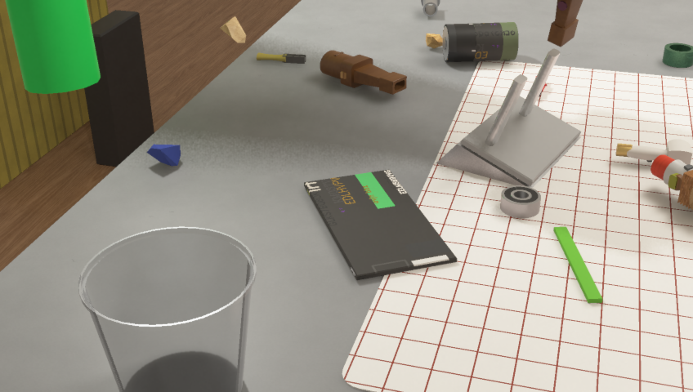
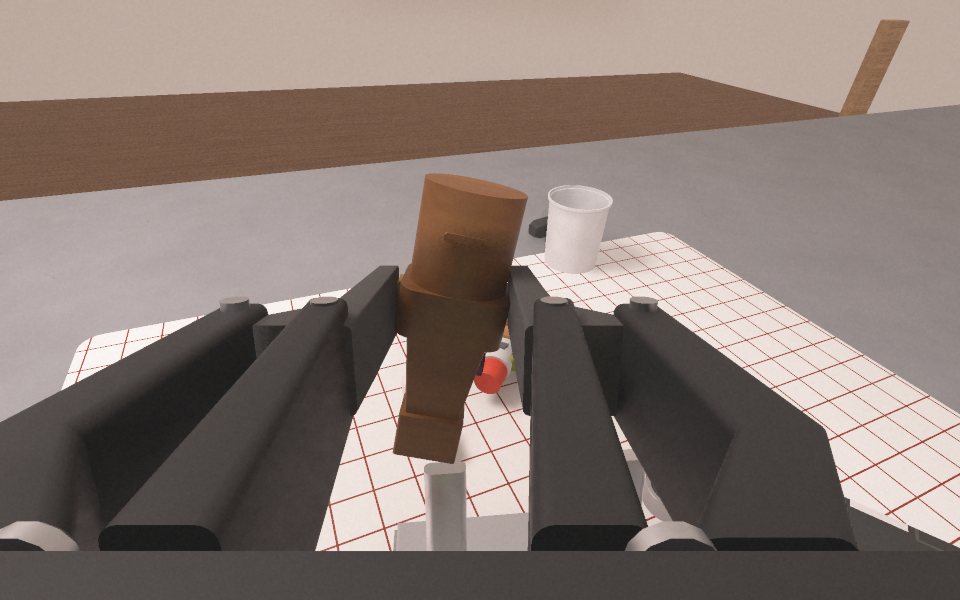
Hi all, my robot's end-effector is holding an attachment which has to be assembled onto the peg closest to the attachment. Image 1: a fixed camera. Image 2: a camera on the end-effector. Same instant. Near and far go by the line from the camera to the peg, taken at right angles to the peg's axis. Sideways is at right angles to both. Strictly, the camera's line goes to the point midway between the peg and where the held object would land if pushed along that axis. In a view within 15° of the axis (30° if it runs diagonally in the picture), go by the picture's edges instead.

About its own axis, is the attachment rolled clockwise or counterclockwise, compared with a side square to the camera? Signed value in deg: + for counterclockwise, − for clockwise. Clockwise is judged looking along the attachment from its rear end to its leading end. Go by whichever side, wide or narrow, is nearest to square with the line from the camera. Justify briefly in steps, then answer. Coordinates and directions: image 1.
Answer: Across its leading end, its midline runs from (553, 35) to (567, 42)
Square to the camera, that would run from (552, 37) to (568, 40)
So it's rolled about 24° clockwise
=> -24
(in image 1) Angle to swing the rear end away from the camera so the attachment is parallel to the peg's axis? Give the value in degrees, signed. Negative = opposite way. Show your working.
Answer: Leading end at (560, 39)
20 mm back along its center line: (567, 13)
If it were straight, that would be at (573, 13)
The difference has a component of 1.8 px closer to the camera
At about 0.58 px/mm, that's 1.8 / 0.58 = 3.1 mm
Its rear end leans asin(3.1 / 20) = 9° that way, so its leading end points farther from the camera
=> 9
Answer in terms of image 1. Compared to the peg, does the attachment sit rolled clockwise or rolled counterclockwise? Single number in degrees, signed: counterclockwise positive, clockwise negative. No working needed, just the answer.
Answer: -7
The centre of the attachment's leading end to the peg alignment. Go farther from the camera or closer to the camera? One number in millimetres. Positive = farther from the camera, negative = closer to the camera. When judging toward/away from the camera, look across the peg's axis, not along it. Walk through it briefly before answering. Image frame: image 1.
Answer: Image 1: leading end at (560, 39), peg at (554, 52)
Image 2: leading end at (425, 446), peg at (445, 467)
Let g be the gap along the axis, d the offset away from image 1's camera, and s the offset to the right in image 1
s ≈ -0.1 mm
In image 1 it looks 10.0 mm out along the axis: 0.91 g + 0.42 d = 10.0
In image 2 it looks -5.6 mm across the axis (right is positive): -0.97 d - 0.24 s = -5.6
Solving: g = 8.3 mm, d = 5.8 mm
=> -5.8
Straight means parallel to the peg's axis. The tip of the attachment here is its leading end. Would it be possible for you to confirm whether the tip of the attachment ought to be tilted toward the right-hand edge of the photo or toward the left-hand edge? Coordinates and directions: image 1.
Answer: It ought to be tilted toward the left-hand edge.
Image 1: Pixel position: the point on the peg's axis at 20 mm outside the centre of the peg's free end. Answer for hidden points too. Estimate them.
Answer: (566, 27)
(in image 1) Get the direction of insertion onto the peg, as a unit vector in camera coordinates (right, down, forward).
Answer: [-0.26, 0.74, 0.62]
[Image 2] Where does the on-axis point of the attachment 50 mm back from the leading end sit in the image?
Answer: (456, 291)
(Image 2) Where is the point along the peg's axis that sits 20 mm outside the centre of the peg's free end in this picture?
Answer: (443, 408)
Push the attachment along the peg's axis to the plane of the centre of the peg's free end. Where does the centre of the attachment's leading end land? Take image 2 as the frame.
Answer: (426, 471)
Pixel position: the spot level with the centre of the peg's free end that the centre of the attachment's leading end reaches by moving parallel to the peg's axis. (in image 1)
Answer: (555, 49)
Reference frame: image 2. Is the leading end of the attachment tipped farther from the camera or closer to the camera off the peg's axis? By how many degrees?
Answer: farther, 8°
